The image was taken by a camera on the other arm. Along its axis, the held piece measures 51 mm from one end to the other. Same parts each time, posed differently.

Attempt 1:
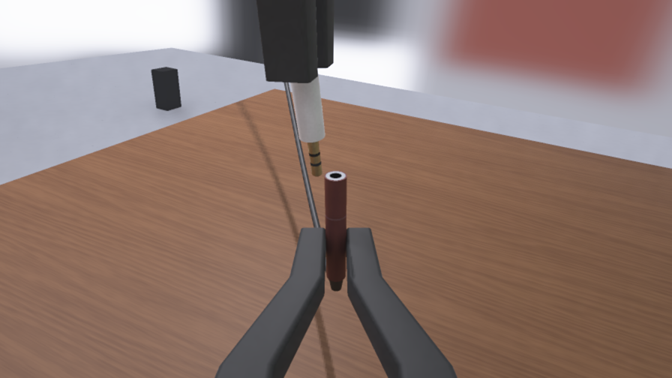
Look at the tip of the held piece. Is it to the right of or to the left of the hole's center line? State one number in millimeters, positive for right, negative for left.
-6.1
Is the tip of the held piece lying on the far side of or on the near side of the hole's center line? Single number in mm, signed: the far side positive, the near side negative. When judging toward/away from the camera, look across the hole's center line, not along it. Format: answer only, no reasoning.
-4.2
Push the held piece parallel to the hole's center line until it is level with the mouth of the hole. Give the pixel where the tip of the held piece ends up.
(317, 181)
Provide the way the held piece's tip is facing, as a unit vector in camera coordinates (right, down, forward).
[0.08, 0.81, 0.58]

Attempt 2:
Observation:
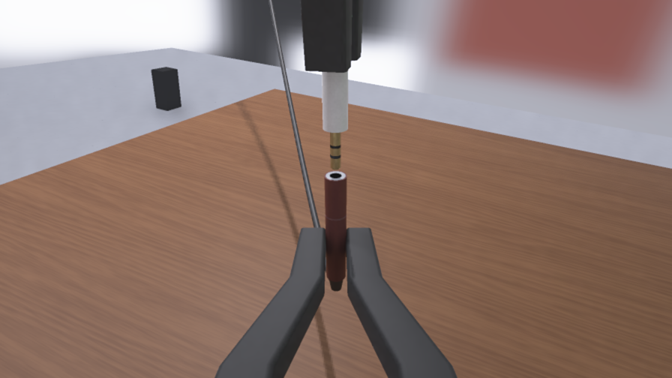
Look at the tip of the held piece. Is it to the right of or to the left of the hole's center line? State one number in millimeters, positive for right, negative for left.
0.0
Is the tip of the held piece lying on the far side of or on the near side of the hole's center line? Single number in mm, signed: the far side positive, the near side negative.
0.0
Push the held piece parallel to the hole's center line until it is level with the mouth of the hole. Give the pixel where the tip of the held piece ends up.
(335, 175)
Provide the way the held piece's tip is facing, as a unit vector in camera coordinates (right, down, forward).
[0.00, 0.88, 0.48]

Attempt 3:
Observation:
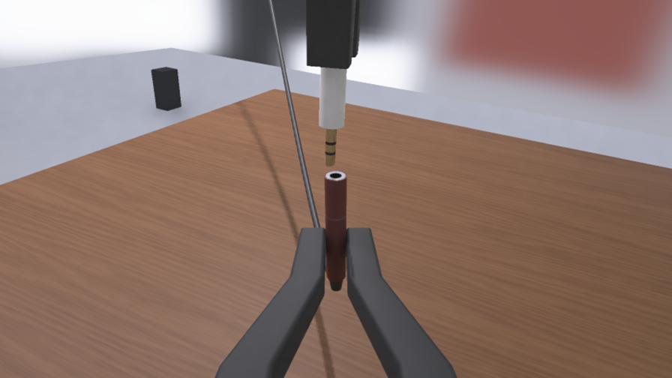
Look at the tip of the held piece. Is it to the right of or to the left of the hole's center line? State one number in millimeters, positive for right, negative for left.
-1.9
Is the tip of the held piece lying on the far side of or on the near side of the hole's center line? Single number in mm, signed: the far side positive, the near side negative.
0.4
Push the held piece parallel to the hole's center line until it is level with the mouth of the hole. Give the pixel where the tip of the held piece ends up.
(330, 175)
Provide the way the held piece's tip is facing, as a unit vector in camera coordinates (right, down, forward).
[-0.04, 0.87, 0.49]

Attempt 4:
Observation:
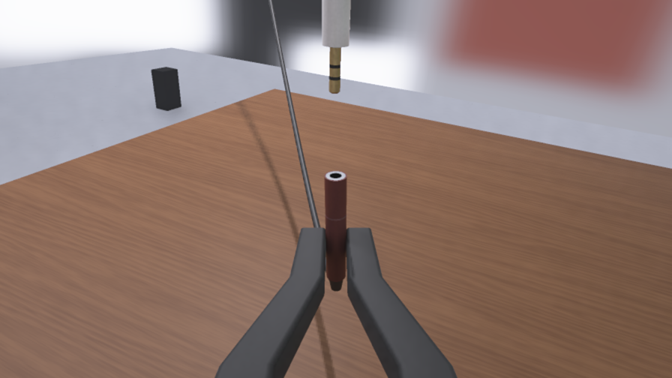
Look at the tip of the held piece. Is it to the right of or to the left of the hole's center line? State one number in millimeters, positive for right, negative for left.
-0.2
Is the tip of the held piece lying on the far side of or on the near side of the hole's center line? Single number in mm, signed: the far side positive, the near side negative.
3.2
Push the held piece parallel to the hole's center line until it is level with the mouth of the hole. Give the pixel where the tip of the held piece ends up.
(335, 171)
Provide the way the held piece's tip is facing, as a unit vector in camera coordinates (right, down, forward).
[-0.02, 0.86, 0.50]

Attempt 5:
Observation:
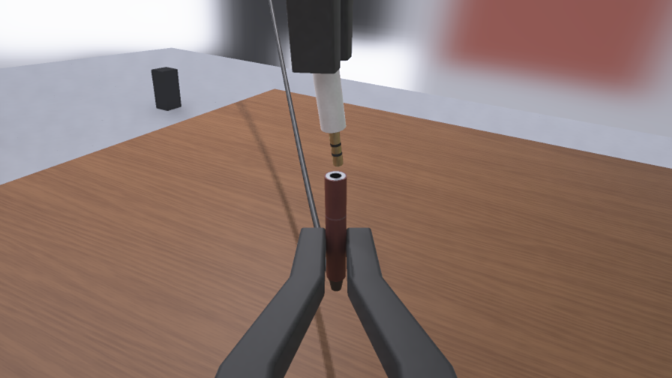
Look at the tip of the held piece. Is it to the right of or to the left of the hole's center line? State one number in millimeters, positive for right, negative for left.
0.9
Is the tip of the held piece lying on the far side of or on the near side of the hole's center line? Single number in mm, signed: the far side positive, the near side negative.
0.4
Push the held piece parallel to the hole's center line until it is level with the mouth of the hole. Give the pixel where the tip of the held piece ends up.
(338, 175)
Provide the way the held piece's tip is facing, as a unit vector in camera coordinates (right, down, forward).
[0.12, 0.81, 0.58]

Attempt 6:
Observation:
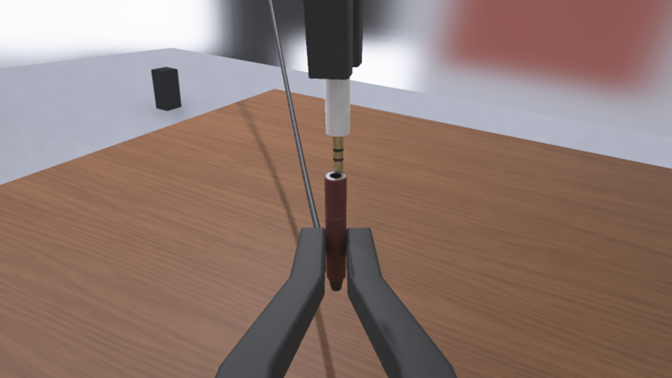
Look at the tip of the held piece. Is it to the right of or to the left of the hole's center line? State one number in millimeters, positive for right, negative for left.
1.0
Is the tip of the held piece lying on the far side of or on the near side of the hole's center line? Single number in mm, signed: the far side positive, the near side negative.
3.6
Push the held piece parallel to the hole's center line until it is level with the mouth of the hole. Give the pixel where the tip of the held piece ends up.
(338, 171)
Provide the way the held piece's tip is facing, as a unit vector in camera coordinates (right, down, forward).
[0.02, 0.88, 0.48]

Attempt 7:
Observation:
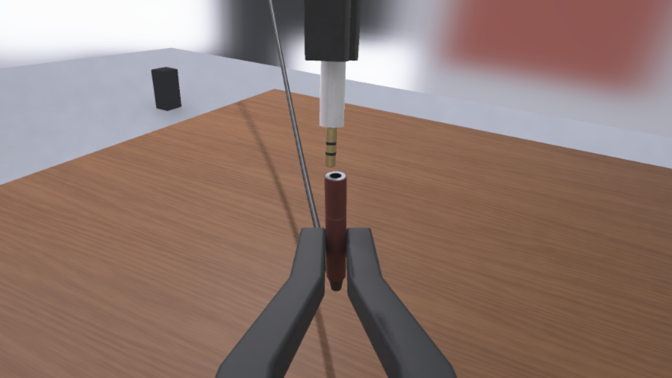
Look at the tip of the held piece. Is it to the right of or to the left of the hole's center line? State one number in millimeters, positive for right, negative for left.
-1.7
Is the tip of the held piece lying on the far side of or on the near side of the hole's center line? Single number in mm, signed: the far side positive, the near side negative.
1.6
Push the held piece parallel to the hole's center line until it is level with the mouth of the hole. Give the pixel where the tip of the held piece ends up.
(330, 173)
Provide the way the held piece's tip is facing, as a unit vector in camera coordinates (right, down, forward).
[-0.03, 0.94, 0.34]

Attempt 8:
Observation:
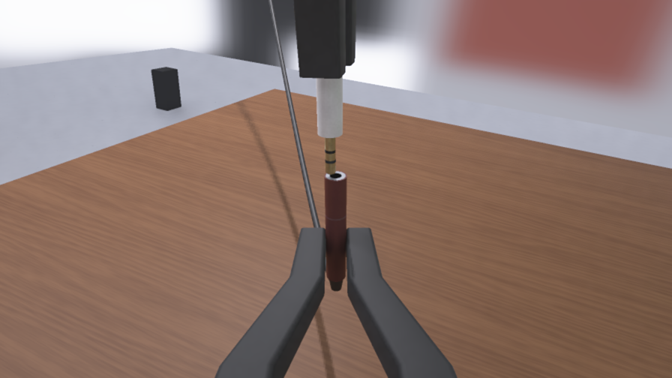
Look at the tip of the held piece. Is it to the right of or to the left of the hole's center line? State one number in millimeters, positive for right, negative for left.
-1.7
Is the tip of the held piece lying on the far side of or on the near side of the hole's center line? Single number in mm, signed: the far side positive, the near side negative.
-0.6
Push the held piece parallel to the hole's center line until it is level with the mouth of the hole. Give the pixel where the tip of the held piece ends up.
(330, 176)
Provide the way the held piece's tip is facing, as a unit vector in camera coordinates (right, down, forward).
[0.00, 0.88, 0.48]
